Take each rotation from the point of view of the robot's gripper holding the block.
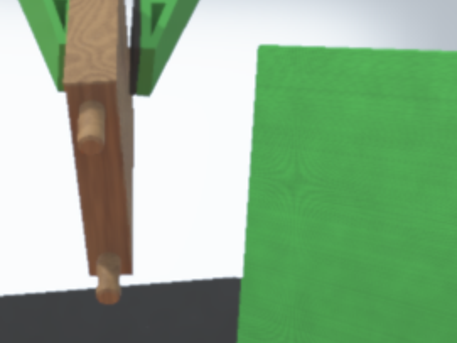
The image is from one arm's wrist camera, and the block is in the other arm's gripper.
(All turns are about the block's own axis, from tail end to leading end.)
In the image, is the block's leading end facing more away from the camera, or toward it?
toward

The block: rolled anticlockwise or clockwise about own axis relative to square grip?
clockwise

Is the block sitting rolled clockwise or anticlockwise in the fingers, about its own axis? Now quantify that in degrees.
clockwise, 8 degrees
